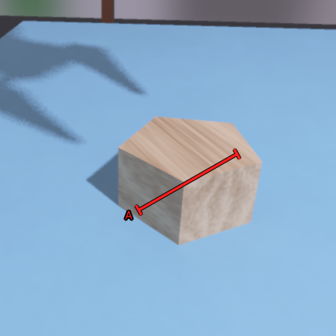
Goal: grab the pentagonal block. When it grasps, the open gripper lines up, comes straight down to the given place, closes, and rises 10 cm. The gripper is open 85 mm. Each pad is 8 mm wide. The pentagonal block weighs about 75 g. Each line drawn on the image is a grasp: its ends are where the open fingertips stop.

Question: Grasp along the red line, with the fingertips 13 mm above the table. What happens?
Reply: It's held firmly, and lifts cleanly.
